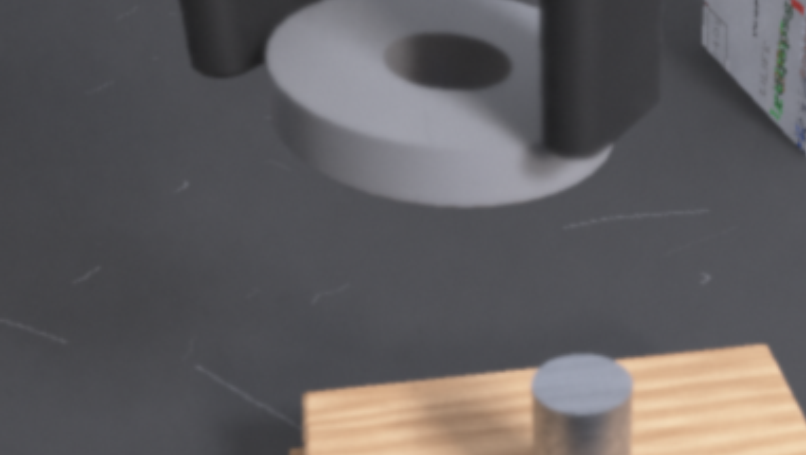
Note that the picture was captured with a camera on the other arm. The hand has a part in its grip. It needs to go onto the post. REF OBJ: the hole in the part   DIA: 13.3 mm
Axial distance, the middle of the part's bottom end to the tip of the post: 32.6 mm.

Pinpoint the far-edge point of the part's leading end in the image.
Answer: (450, 43)
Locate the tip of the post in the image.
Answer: (582, 383)
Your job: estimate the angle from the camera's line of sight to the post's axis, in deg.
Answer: 54°
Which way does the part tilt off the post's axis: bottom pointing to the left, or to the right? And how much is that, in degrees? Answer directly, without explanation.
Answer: Left, 6°
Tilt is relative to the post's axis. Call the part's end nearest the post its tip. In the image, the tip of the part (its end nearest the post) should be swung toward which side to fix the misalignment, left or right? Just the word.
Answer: right
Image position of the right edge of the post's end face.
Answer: (632, 381)
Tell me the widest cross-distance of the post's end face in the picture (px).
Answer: 102 px
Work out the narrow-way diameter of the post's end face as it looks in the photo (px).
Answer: 60 px
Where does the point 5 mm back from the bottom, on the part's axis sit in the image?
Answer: (448, 74)
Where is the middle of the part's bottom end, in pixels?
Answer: (446, 117)
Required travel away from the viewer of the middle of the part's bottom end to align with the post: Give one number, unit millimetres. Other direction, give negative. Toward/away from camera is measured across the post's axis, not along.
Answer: -5.0
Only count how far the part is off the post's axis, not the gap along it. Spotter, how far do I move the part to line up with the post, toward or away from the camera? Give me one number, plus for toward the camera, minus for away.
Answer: +5.0 mm
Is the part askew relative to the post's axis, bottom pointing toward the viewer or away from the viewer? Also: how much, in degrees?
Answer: Away, 3°
